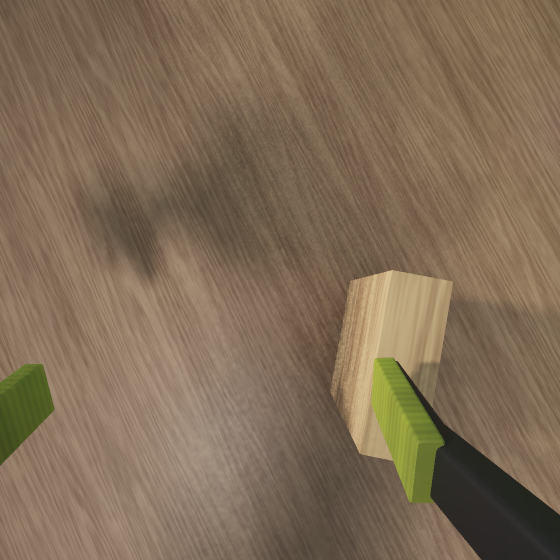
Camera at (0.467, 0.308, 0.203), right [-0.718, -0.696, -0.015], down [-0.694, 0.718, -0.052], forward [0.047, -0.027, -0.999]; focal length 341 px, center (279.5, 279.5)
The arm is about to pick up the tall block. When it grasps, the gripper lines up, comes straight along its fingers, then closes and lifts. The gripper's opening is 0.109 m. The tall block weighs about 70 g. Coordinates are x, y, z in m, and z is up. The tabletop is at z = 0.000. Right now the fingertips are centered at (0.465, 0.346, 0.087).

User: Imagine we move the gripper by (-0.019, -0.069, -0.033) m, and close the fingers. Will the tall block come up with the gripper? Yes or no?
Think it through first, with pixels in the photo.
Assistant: Open fingertips: (243, 284) and (494, 279)
Their height above the table: 0.054 m
Way in: clear.
The fingers overlap it by 0.030 m from their tips.
Width at the pads: 0.023 m
Once gripped, the pads press on it head-on.
Weight: about 70 g
Center of mass: (376, 349)
The pads can hold that.
Answer: Yes

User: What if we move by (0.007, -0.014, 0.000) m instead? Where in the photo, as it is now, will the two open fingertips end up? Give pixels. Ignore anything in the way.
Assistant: (65, 344) and (385, 338)

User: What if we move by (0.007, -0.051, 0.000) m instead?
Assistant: (141, 265) and (460, 258)

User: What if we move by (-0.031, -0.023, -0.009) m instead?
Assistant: (169, 395) and (472, 390)

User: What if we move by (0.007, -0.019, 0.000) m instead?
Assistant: (75, 334) and (395, 327)
